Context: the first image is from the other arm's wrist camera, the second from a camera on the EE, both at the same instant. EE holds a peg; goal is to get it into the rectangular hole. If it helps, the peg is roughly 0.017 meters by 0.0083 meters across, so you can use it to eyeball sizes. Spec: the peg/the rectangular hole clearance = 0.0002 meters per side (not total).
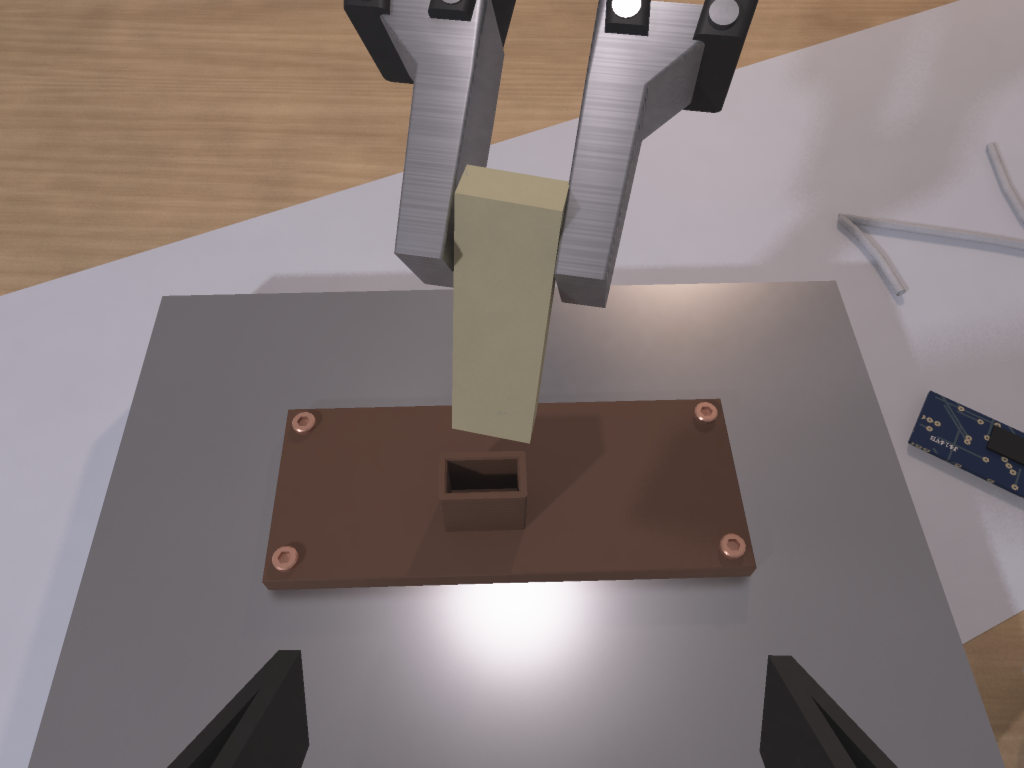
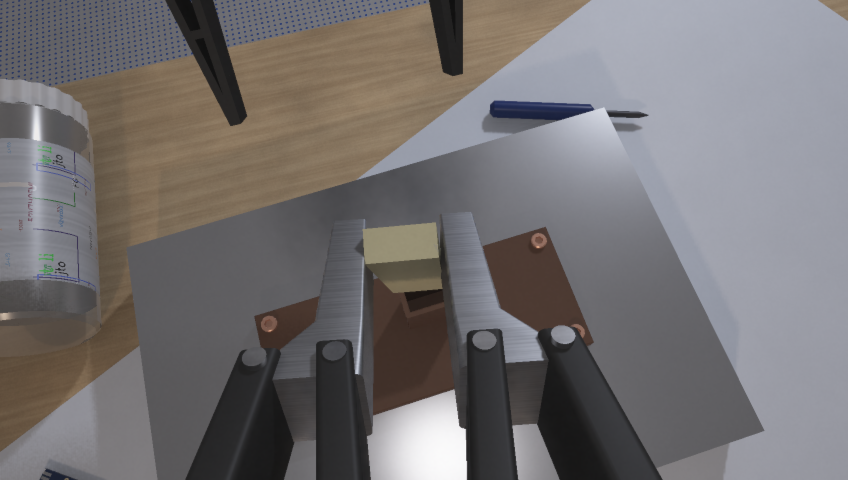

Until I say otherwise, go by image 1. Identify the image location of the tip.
[494, 421]
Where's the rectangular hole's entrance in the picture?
[482, 474]
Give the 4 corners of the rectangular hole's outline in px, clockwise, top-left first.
[446, 459], [517, 458], [518, 490], [446, 492]
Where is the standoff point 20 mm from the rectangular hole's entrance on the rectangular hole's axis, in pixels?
[479, 434]
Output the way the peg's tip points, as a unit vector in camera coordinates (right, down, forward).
[-0.06, 0.66, 0.75]
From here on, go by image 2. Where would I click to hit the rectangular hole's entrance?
[429, 293]
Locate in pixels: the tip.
[418, 278]
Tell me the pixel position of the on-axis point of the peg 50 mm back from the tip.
[404, 250]
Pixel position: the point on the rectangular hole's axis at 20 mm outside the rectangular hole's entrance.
[427, 278]
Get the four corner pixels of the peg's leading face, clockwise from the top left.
[391, 268], [442, 263], [445, 288], [393, 293]
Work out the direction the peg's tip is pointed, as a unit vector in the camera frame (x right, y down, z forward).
[0.06, 0.20, 0.98]
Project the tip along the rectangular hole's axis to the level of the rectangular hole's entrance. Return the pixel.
[421, 297]
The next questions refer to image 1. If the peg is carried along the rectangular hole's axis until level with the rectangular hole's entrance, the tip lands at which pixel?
[496, 472]
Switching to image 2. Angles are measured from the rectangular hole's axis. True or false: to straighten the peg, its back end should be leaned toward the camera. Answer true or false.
false
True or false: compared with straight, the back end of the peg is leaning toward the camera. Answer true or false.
true
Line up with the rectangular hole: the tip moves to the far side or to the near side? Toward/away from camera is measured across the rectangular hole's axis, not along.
Far side
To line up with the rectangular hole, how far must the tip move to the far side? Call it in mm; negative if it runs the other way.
1
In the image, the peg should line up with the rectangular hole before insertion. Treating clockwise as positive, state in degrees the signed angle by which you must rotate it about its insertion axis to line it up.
-13.1°
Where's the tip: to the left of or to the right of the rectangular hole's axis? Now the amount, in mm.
Left, 3 mm
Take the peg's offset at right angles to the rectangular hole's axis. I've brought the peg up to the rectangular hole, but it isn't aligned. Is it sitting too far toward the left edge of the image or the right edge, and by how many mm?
The left edge, 3 mm
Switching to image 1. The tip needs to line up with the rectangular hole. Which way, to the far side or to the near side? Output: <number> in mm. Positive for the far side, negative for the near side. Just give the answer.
0
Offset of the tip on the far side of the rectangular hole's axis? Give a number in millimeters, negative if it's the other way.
0
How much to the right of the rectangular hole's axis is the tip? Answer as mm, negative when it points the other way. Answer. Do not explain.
3
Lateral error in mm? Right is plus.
3 mm
